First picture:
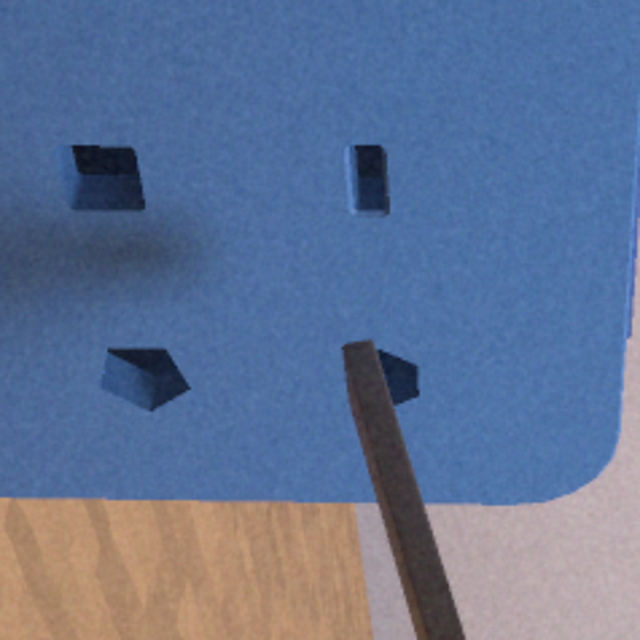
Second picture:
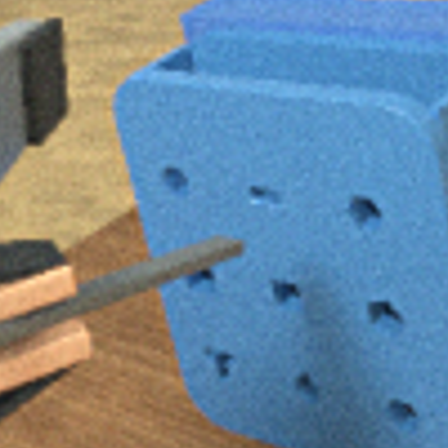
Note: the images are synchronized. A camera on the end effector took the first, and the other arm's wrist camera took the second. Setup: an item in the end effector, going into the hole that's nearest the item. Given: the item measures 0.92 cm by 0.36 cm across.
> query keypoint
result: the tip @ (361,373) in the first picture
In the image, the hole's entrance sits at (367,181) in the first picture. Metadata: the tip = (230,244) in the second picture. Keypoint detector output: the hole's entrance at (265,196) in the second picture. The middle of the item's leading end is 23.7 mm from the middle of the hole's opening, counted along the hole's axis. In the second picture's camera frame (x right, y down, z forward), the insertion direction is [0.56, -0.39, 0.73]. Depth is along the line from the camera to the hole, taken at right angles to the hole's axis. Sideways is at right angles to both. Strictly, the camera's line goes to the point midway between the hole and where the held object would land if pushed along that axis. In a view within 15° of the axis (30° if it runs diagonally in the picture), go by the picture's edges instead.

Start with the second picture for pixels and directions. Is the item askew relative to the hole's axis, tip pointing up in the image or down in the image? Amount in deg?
13° down

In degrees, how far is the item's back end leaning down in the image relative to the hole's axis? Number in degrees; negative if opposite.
-13

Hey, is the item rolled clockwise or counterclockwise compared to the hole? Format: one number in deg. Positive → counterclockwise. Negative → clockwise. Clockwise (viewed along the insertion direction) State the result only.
1

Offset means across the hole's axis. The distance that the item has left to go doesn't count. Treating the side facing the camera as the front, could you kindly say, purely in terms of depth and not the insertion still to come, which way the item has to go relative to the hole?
Toward the back

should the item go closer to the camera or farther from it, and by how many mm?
farther from the camera, 6.3 mm
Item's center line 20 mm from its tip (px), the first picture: (398,499)
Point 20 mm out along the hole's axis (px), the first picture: (355,298)
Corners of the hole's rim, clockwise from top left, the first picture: (348,147), (381,147), (385,214), (353,213)
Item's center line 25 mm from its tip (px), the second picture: (156,271)
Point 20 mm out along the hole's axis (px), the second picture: (217,234)
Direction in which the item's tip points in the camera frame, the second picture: [0.61, -0.13, 0.78]
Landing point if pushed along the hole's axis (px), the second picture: (287,199)
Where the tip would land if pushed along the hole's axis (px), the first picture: (375,233)

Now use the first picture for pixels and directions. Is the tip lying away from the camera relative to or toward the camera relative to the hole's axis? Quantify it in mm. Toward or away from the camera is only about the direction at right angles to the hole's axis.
7.4 mm away

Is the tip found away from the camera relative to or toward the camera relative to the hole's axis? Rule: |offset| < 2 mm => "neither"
Away

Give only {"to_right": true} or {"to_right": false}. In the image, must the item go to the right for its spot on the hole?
{"to_right": false}
